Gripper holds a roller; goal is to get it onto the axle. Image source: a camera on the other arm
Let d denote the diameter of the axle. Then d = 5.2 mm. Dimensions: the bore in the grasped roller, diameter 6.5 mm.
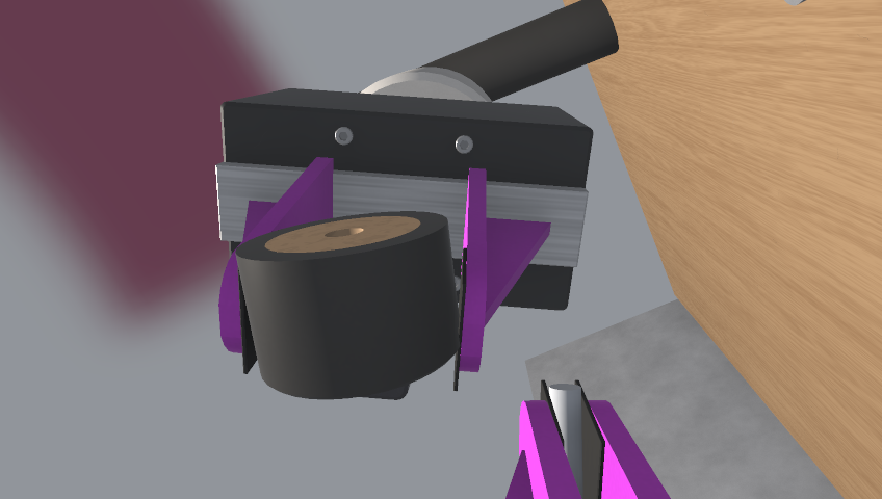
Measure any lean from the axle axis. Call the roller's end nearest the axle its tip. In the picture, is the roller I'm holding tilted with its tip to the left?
No
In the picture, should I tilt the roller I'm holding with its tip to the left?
Yes
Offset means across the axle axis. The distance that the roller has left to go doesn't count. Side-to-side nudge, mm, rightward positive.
34.5 mm
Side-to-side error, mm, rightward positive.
-34.5 mm
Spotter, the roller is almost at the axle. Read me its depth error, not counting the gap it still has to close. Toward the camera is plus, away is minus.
-4.1 mm
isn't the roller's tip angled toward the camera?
no
